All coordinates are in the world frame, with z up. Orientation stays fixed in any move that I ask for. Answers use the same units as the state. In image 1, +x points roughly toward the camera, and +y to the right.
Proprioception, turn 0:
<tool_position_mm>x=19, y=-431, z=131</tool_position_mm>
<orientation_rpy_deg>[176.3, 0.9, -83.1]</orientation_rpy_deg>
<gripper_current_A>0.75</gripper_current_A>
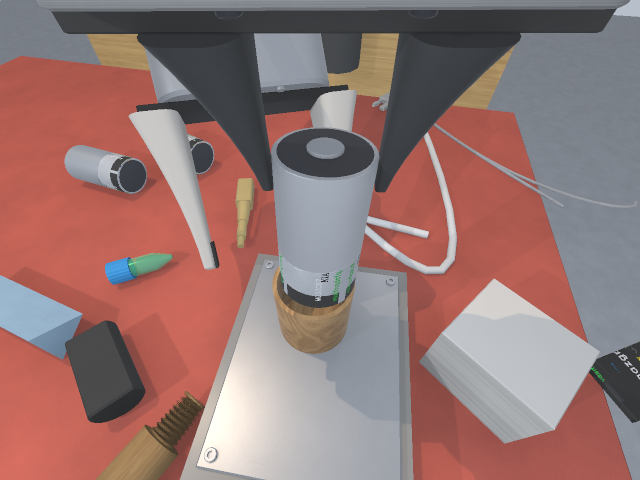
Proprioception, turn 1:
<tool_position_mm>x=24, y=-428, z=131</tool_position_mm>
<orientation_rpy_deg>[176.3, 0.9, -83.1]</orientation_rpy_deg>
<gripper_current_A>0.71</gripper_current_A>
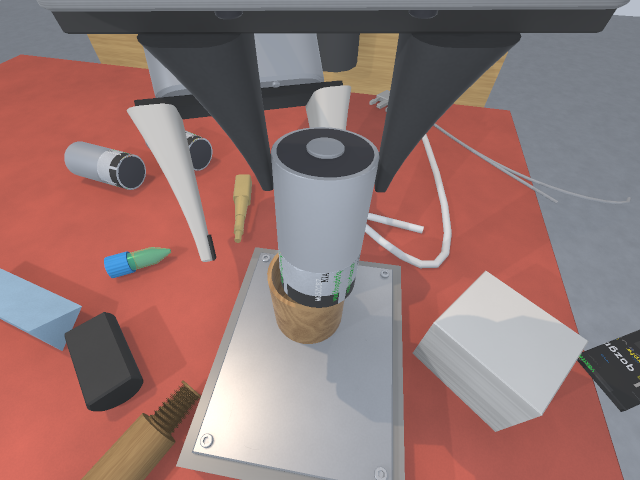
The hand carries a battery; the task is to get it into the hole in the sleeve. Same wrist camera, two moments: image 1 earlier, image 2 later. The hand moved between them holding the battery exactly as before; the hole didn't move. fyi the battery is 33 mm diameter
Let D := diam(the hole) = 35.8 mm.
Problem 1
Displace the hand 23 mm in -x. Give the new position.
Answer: x=1, y=-428, z=131

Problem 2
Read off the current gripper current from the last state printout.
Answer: 0.71 A
